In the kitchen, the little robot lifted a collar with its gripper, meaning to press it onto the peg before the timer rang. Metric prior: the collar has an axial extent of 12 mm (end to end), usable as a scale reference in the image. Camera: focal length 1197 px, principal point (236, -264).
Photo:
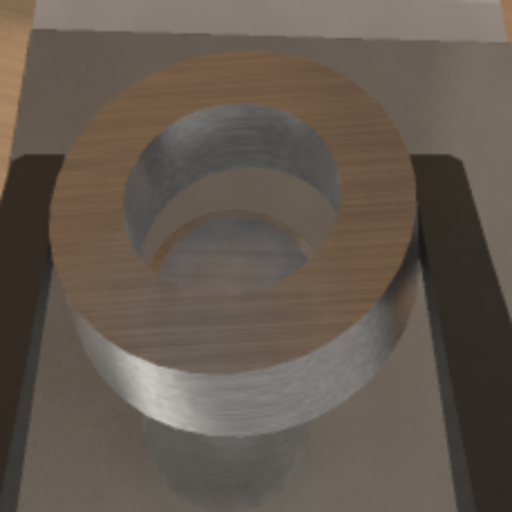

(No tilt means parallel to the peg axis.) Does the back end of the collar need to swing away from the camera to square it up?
No

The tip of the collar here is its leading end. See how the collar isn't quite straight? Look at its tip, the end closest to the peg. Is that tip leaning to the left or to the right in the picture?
Right

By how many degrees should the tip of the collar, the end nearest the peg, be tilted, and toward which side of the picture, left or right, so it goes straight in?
10° to the left
